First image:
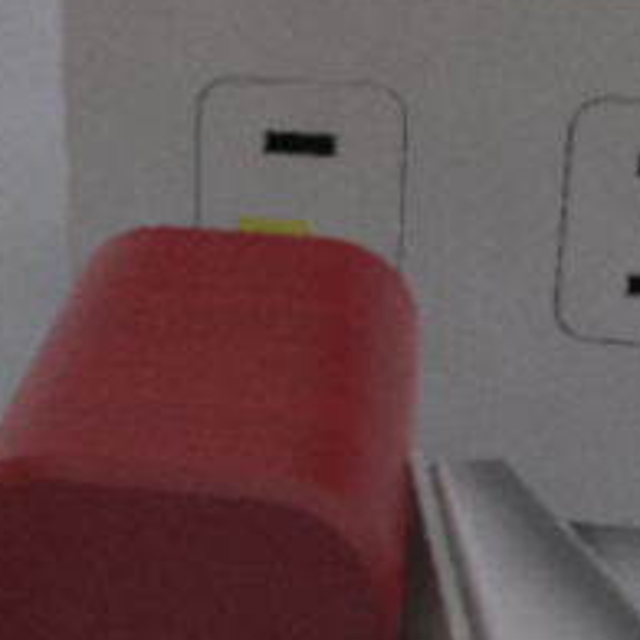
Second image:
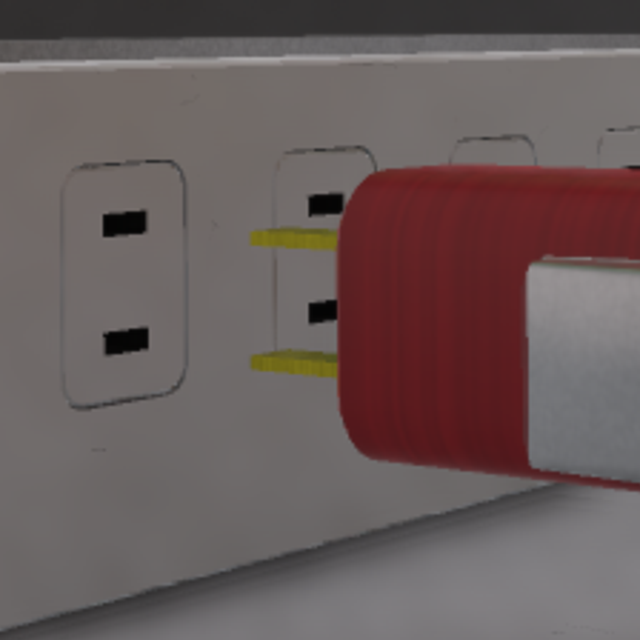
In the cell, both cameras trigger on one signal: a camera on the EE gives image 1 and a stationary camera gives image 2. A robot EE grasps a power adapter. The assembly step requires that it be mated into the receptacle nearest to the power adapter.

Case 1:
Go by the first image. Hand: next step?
It's lined up and straight, so guide it straight in.
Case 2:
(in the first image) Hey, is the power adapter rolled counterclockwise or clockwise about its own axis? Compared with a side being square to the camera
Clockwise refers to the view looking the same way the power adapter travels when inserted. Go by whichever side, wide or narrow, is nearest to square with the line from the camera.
counterclockwise
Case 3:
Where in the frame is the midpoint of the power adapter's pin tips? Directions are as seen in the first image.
(273, 290)
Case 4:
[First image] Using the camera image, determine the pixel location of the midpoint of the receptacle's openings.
(298, 203)
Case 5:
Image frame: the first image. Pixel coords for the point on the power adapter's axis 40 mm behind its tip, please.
(199, 542)
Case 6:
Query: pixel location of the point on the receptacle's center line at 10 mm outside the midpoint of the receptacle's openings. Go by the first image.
(287, 243)
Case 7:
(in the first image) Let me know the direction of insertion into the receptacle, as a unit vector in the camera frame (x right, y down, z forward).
[0.17, -0.32, 0.93]
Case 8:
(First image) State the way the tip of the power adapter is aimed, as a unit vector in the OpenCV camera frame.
[0.17, -0.32, 0.93]
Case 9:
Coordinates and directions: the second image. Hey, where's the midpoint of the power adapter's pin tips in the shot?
(266, 297)
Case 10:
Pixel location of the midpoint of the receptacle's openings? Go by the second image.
(125, 282)
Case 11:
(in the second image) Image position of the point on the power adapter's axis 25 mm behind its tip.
(468, 312)
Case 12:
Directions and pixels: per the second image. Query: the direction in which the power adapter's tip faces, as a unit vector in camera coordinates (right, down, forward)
[-0.78, 0.01, 0.62]
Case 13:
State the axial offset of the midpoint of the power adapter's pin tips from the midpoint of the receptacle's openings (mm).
19.5 mm
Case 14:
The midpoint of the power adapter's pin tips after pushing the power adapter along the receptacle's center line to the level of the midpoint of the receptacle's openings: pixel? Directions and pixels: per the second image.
(125, 287)
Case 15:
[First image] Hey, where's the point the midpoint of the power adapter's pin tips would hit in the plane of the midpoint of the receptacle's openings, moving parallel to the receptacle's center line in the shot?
(297, 207)
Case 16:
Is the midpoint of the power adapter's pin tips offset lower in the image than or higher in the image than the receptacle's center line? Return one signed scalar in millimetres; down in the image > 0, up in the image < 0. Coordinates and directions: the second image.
+0.5
